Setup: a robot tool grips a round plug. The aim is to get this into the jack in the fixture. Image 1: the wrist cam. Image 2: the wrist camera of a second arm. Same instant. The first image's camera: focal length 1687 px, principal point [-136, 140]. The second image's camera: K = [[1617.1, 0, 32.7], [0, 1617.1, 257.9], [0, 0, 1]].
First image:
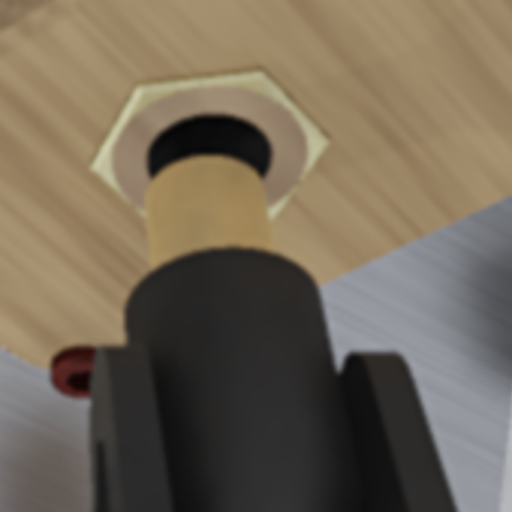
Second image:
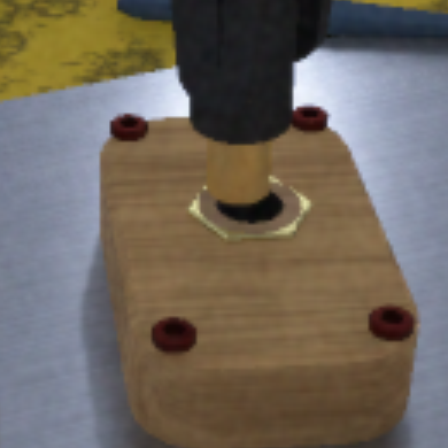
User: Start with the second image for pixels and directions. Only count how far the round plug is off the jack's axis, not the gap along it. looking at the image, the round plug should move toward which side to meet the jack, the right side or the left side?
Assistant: the right side
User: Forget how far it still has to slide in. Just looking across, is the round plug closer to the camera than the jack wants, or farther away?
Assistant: farther away
